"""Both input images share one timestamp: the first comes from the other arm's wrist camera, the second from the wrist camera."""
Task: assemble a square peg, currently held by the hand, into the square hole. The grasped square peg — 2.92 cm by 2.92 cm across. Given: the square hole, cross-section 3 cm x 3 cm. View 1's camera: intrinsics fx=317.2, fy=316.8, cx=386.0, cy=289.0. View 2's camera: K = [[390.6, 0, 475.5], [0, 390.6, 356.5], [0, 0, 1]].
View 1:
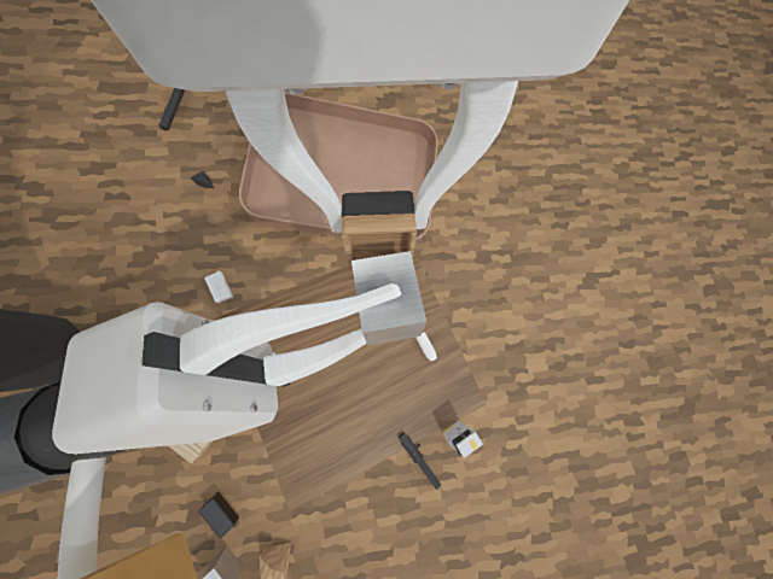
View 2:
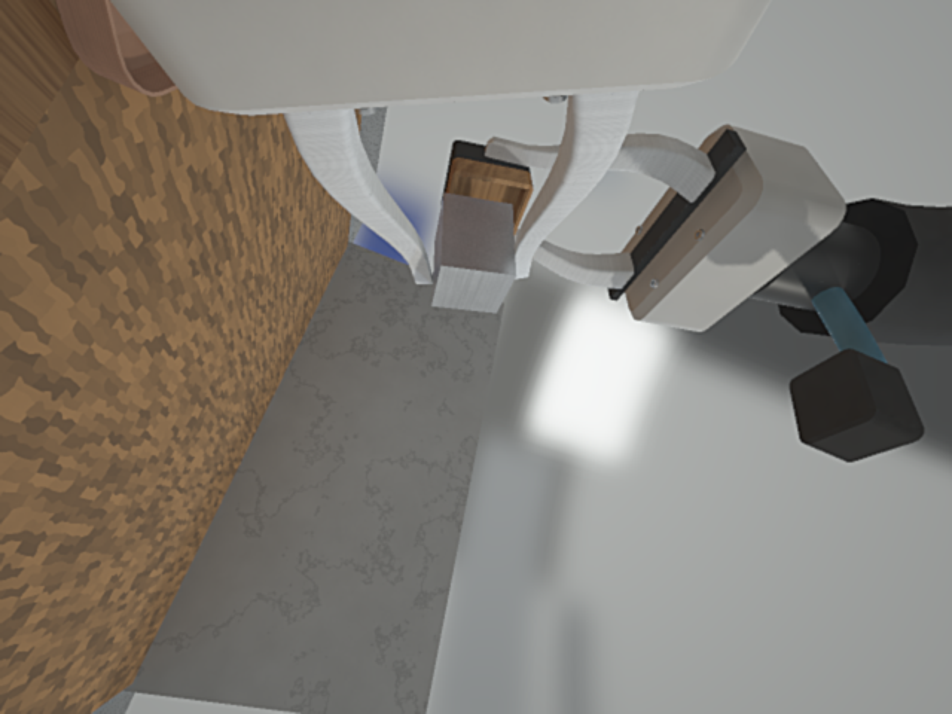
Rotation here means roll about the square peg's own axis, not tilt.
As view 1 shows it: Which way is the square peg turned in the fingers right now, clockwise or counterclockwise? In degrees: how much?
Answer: clockwise, 14 deg
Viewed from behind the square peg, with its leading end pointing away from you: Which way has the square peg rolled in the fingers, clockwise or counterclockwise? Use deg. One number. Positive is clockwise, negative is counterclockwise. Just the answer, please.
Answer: +14
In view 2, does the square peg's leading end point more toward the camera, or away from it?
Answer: away
